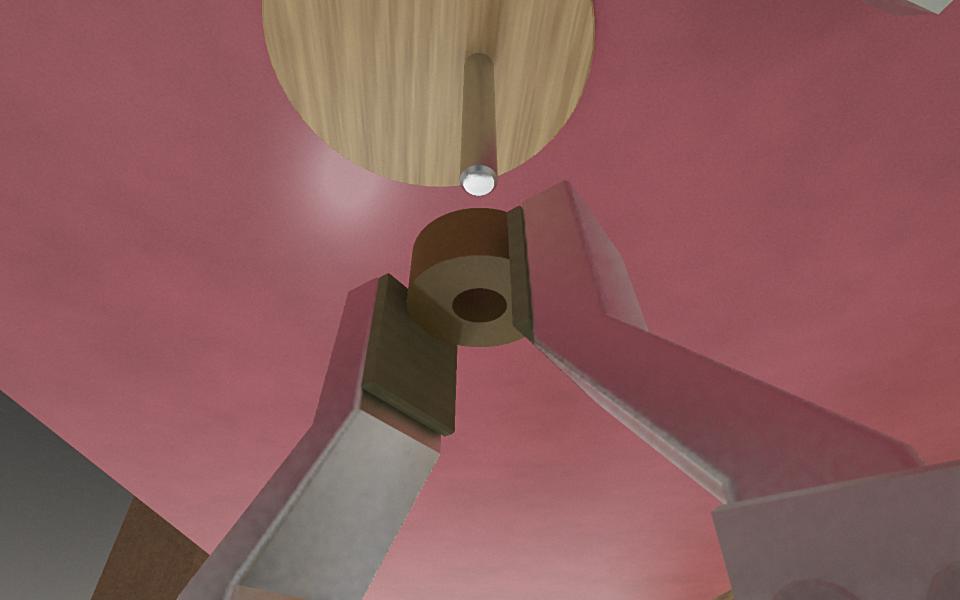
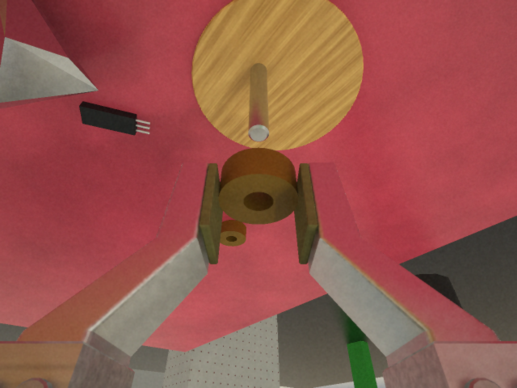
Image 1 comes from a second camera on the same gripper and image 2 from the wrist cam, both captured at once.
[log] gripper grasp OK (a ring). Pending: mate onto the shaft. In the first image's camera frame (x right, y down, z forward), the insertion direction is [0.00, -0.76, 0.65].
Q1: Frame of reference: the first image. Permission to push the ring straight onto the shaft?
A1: Yes. It's lined up and straight, so push it straight on.
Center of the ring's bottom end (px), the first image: (479, 258)
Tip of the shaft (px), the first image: (478, 183)
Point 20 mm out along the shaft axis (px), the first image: (478, 255)
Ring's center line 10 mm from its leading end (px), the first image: (479, 302)
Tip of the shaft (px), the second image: (258, 134)
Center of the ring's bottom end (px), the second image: (258, 175)
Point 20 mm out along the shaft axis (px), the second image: (258, 174)
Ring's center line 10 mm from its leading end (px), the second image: (258, 199)
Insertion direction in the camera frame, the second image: [0.00, -0.76, 0.65]
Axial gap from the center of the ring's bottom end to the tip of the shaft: 20.6 mm
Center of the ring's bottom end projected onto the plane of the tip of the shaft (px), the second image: (258, 134)
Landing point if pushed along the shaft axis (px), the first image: (479, 183)
